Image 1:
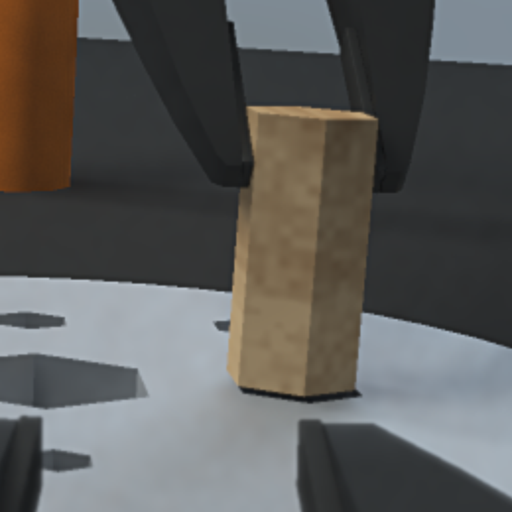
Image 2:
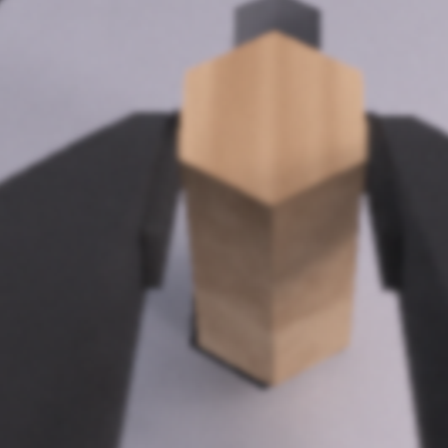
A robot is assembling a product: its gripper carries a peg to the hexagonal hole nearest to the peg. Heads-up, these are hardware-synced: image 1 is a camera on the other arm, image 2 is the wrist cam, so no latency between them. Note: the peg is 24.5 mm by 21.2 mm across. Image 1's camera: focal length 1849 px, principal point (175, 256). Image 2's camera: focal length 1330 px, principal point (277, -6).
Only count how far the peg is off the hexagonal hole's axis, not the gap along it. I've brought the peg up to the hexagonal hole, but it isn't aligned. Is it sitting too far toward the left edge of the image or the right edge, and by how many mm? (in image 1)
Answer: The left edge, 1 mm
